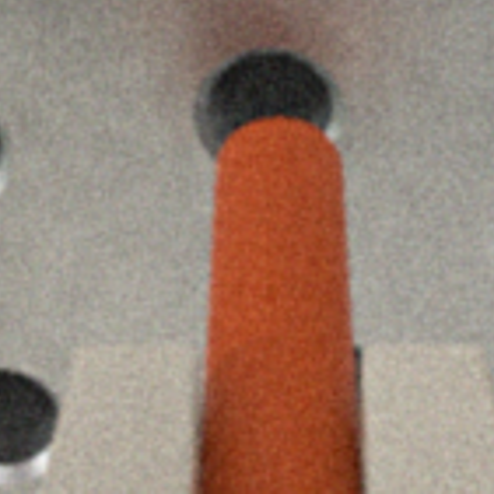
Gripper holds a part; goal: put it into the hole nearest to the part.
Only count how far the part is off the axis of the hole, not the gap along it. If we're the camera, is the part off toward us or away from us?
away from us
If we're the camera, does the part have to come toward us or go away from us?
toward us
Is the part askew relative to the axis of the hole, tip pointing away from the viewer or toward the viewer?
Toward
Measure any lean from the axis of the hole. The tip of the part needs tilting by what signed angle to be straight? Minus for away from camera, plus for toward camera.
-4°
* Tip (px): (279, 171)
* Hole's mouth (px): (269, 114)
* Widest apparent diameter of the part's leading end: 128 px
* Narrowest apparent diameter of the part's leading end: 105 px
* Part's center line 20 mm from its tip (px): (279, 330)
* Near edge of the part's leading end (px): (279, 118)
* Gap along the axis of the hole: 4.6 mm
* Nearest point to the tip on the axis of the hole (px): (269, 142)
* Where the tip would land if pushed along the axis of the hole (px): (279, 143)
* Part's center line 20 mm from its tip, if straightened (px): (279, 317)
